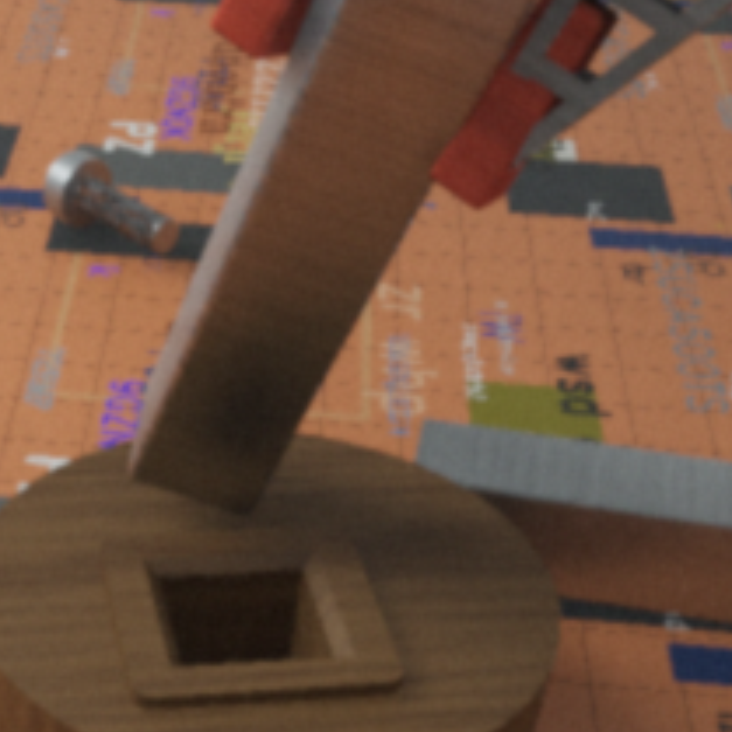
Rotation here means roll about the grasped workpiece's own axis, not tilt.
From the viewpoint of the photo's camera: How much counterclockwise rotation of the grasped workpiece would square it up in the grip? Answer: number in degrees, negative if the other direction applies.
-23
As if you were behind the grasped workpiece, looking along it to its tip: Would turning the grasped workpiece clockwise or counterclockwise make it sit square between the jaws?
Clockwise
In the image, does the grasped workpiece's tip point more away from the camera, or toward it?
Away
